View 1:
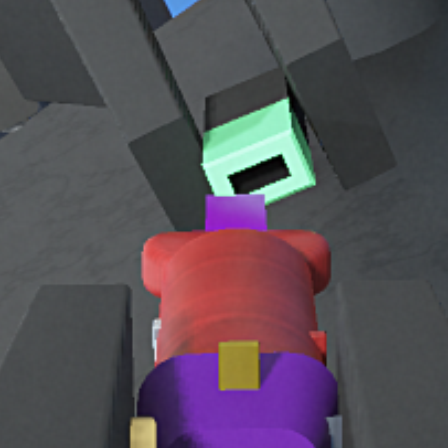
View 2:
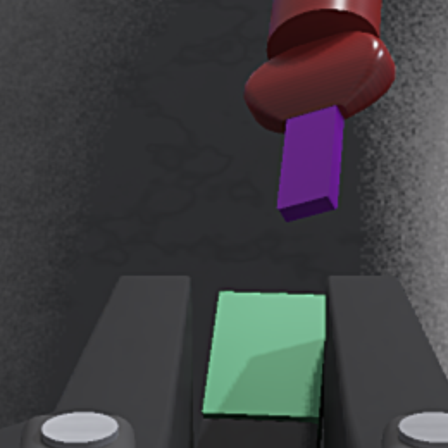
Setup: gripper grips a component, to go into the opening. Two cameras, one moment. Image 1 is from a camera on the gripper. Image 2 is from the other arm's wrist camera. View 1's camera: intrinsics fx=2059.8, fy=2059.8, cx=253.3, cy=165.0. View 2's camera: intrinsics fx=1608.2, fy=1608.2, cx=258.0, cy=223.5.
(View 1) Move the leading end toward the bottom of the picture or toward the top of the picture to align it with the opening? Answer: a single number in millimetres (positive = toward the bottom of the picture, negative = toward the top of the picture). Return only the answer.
0

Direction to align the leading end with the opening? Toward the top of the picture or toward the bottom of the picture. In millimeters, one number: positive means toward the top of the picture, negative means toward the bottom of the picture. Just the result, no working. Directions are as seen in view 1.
0

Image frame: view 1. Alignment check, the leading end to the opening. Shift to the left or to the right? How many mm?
right, 2 mm

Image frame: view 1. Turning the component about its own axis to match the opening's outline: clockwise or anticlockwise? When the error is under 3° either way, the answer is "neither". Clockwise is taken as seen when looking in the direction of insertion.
anticlockwise

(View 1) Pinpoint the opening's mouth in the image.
[259, 175]

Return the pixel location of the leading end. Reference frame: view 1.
[235, 204]

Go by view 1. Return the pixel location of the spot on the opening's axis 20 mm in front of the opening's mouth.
[262, 233]

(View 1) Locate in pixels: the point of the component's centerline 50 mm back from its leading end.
[239, 399]

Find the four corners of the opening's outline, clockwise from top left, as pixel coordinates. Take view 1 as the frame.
[226, 175], [282, 152], [291, 176], [236, 198]

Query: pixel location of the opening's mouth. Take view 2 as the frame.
[275, 314]

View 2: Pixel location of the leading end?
[306, 209]

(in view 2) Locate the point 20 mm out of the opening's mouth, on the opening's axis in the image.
[292, 162]

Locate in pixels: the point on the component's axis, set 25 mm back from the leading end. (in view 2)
[322, 43]

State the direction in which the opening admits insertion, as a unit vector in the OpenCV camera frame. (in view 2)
[-0.09, 0.70, -0.71]

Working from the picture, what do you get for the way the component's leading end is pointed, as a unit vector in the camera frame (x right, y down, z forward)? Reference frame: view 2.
[-0.09, 0.70, -0.71]

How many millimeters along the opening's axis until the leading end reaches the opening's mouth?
12 mm

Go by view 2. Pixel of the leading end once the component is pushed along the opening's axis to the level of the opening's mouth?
[297, 304]

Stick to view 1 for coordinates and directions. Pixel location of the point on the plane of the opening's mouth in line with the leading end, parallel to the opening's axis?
[234, 171]

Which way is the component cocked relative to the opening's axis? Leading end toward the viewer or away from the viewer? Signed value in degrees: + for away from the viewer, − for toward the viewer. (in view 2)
0
